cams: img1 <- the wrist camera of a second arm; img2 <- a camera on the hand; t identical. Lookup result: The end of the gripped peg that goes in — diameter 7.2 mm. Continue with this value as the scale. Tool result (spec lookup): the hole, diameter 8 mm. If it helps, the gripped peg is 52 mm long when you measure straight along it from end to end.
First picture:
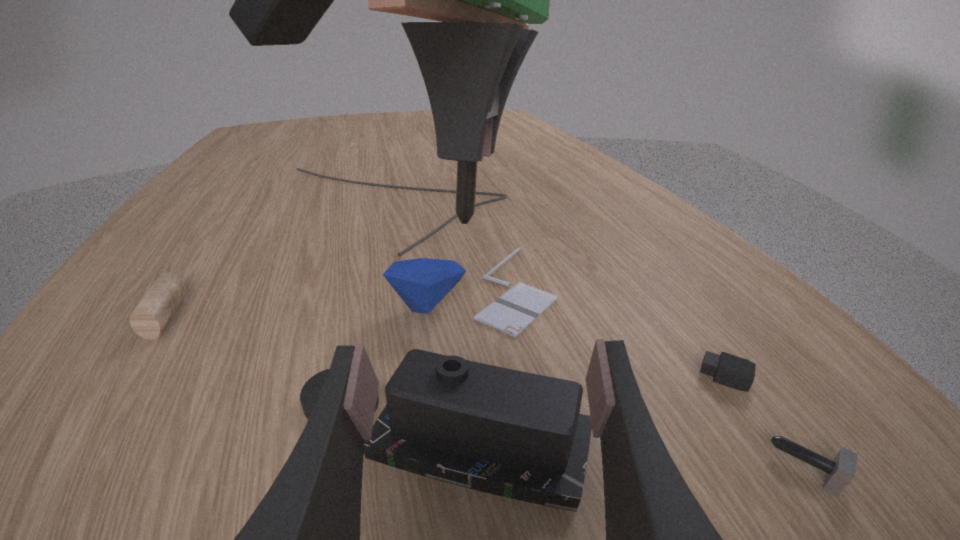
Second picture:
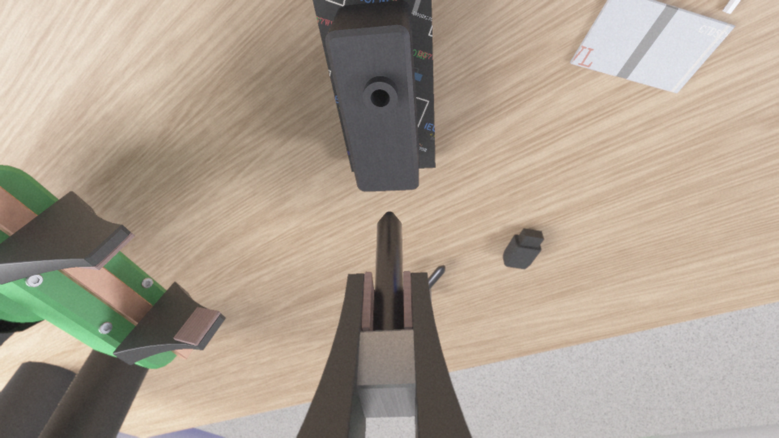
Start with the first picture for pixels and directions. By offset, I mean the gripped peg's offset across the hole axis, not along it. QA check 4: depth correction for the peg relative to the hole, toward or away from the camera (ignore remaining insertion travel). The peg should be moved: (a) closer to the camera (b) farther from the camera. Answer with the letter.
a
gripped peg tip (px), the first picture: [464, 222]
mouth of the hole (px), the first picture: [452, 365]
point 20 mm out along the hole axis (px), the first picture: [452, 329]
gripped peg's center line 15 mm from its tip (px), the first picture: [466, 184]
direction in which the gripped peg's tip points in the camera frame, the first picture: [-0.05, 0.90, 0.44]
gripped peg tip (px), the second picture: [389, 214]
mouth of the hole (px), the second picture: [380, 98]
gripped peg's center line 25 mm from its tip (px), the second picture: [388, 287]
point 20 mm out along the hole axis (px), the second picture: [376, 125]
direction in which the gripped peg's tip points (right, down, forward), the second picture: [0.01, -0.71, 0.70]
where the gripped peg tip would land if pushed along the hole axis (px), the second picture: [398, 101]
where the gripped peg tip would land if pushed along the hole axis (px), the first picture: [461, 356]
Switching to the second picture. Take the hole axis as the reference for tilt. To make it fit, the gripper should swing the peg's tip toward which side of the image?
Right
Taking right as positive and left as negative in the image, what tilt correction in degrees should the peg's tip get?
3°
